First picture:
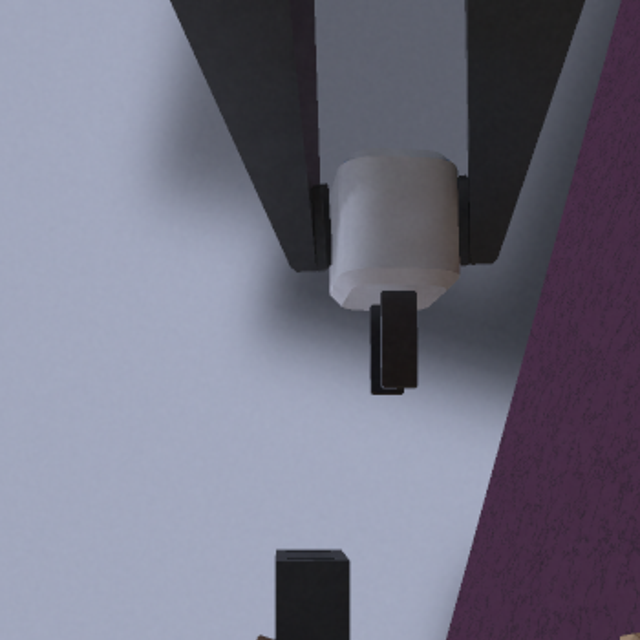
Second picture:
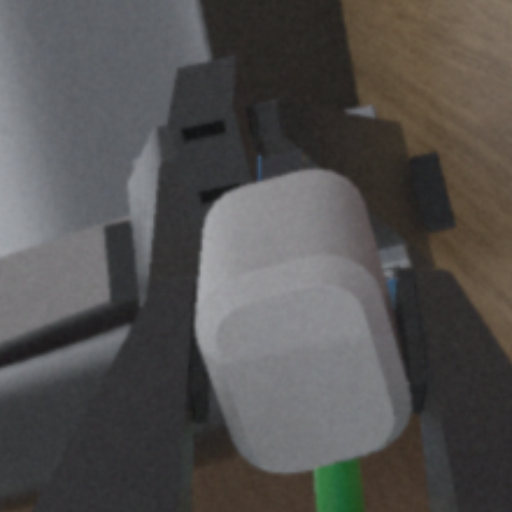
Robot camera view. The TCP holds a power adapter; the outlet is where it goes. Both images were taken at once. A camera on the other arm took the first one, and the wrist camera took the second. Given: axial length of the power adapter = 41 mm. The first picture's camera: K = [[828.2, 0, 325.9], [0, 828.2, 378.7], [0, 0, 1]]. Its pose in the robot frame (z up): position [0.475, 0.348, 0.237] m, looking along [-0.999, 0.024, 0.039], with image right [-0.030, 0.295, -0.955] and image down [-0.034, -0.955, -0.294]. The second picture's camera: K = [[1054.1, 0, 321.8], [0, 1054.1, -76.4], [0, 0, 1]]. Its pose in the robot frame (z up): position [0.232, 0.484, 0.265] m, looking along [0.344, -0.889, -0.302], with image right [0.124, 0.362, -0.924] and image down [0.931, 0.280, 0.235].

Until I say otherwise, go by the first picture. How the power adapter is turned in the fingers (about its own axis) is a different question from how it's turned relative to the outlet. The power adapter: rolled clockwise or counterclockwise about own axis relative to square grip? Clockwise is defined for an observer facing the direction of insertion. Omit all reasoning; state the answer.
counterclockwise
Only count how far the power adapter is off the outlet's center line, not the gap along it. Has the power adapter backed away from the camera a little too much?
Yes
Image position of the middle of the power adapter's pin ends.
(393, 391)
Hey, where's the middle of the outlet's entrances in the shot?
(310, 554)
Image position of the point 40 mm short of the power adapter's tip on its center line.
(390, 179)
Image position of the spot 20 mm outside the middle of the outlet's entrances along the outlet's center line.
(310, 436)
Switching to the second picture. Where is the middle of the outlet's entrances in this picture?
(213, 163)
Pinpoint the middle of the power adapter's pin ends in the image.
(294, 194)
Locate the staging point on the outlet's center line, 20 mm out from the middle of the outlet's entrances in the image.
(208, 224)
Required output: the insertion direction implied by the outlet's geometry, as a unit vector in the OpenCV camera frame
[-0.06, -0.26, 0.96]
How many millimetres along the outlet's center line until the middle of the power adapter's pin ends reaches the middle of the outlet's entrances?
28 mm
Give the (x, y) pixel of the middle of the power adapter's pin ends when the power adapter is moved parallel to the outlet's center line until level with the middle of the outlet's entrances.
(288, 111)
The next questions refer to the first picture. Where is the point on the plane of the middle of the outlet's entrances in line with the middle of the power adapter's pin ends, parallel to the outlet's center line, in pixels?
(394, 550)
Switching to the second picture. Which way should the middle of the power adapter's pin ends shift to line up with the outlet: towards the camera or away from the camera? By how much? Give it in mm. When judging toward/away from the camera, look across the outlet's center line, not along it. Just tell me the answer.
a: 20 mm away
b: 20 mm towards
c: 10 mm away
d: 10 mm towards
c
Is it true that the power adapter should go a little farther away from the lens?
Yes
